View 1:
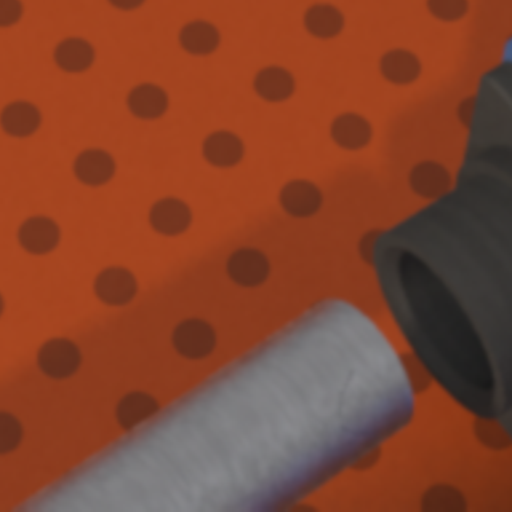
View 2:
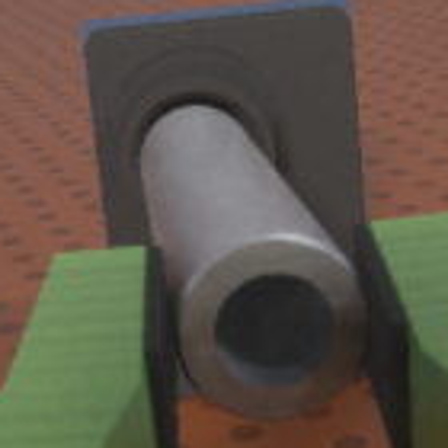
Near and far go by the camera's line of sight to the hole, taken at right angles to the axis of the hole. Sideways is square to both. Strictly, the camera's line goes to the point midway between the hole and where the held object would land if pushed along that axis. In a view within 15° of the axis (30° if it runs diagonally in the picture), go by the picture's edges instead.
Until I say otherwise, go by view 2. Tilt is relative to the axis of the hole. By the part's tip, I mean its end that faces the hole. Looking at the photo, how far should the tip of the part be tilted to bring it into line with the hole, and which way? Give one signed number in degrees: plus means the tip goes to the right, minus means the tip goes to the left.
4°

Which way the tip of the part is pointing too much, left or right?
It points too much to the left.

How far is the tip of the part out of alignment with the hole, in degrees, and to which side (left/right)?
4 degrees, left

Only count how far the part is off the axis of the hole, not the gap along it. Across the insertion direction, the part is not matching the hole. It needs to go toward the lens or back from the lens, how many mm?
Back from the lens, 3 mm.

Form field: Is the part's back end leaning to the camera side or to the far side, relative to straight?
The back end leans 7° to the camera side.

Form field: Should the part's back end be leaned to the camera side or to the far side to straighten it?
The back end should be leaned 7° to the far side.
